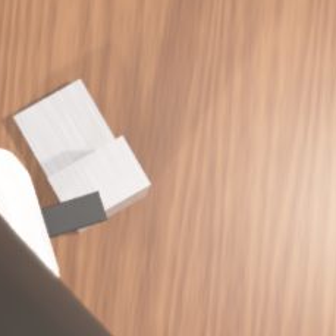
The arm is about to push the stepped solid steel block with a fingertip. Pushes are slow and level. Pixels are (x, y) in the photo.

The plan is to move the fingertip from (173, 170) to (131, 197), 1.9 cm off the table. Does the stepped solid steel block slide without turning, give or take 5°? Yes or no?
No
